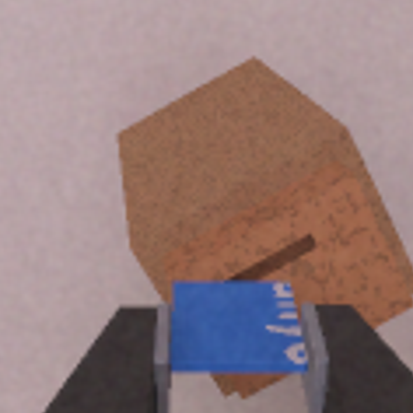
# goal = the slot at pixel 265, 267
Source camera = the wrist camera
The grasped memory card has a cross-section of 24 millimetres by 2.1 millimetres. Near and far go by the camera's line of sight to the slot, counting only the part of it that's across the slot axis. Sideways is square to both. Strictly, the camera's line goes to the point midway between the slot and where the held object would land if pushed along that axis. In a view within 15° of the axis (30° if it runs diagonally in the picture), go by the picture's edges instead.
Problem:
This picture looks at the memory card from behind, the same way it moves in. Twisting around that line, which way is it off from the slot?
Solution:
Clockwise.
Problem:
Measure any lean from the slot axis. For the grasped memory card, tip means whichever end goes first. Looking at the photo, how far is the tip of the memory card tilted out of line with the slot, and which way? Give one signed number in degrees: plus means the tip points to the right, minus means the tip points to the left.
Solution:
7°
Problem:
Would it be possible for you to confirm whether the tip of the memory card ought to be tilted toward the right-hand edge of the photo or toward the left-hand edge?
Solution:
It ought to be tilted toward the left-hand edge.
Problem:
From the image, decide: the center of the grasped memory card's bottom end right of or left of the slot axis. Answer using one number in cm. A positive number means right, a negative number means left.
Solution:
-0.84
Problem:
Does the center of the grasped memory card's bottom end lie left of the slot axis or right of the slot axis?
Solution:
Left
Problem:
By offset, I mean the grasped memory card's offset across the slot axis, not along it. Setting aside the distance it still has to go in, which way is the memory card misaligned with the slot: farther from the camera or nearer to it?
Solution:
Nearer
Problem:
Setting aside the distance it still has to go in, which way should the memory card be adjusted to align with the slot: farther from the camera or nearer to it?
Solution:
Farther
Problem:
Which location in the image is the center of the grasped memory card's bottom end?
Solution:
[231, 286]
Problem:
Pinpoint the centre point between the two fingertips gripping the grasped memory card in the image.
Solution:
[235, 331]
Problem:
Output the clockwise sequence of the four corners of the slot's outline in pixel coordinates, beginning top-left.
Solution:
[212, 287], [310, 233], [318, 247], [220, 301]
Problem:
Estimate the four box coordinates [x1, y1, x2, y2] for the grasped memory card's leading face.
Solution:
[173, 281, 289, 290]
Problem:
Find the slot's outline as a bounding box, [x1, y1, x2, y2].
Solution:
[212, 233, 318, 301]
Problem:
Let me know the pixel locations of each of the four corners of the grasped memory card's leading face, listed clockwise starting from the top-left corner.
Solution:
[173, 281], [289, 281], [289, 290], [174, 290]
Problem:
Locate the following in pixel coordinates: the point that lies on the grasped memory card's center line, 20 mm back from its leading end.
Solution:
[235, 334]
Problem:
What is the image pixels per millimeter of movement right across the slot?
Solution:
4.3
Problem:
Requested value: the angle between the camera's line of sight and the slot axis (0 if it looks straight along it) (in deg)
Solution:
25°
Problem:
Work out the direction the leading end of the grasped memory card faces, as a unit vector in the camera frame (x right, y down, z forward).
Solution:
[0.00, -0.42, 0.91]
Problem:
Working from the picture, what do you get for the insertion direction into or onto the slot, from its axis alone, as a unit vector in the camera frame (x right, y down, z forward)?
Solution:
[-0.12, -0.38, 0.92]
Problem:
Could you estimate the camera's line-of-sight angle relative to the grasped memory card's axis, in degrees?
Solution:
27°
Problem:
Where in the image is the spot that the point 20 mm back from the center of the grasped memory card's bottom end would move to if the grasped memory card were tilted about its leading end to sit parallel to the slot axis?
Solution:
[248, 329]
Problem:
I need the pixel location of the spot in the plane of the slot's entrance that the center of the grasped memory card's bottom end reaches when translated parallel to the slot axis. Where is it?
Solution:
[219, 254]
